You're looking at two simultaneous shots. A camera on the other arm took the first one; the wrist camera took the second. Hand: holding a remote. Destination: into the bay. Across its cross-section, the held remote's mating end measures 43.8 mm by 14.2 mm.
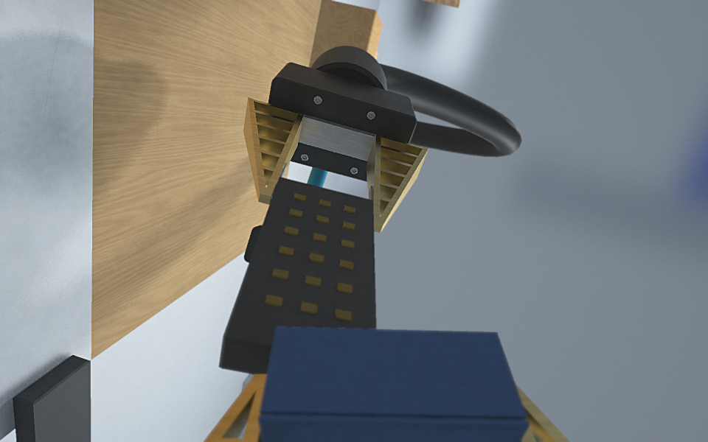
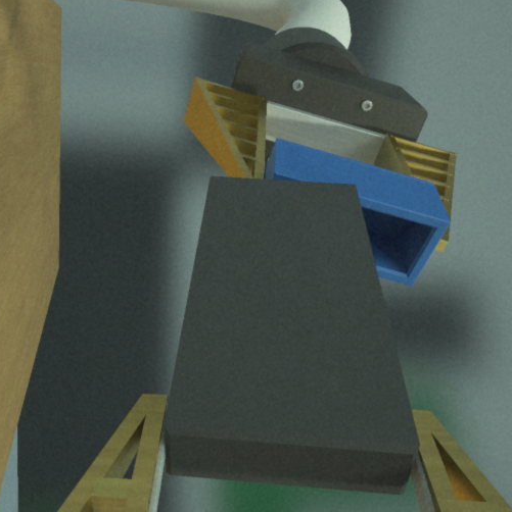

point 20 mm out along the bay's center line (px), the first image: (379, 307)
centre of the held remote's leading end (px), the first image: (296, 369)
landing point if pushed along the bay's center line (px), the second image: (280, 197)
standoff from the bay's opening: 0.6 mm
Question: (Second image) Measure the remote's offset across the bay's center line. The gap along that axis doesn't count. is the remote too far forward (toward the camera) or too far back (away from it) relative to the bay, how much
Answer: too far forward, 15.0 mm
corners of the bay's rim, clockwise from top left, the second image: (283, 186), (433, 228), (406, 275), (263, 236)
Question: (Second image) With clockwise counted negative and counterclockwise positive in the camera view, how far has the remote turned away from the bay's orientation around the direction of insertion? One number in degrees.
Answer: +14°
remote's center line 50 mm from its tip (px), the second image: (283, 307)
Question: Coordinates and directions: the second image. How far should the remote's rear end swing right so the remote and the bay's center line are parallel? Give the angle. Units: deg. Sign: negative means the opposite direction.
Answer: -1
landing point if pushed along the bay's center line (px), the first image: (296, 371)
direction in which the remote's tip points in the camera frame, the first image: [-0.02, 0.58, -0.81]
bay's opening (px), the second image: (347, 232)
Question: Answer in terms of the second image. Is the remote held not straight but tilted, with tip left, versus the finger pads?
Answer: no
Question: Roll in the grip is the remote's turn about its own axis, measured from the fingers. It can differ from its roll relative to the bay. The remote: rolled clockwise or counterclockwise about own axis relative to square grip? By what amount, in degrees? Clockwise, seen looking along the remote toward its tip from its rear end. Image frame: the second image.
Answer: 0°
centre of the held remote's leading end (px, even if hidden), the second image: (280, 198)
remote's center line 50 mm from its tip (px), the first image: (314, 257)
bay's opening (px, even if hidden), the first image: (383, 361)
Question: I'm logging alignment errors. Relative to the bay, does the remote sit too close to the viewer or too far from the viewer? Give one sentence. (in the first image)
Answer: It sits too far from the viewer.
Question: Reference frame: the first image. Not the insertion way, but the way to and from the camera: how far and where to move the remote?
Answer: 6.0 mm closer to the camera
